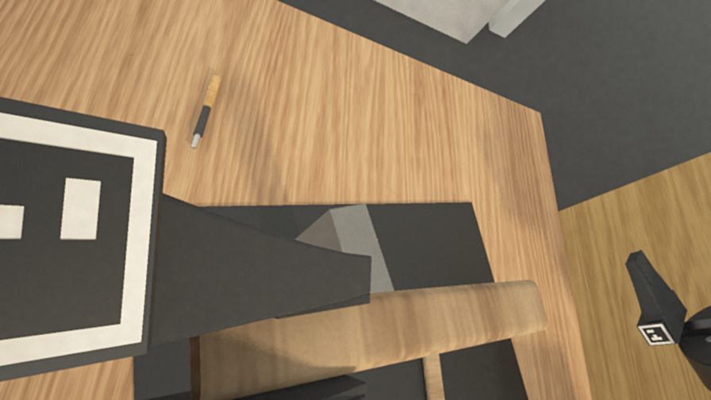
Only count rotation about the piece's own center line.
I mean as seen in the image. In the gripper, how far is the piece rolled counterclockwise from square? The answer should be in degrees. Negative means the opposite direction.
+19
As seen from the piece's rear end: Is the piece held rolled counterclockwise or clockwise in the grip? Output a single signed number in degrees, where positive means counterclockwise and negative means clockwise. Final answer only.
+19
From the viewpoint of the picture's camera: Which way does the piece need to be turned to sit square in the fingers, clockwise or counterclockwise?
Clockwise
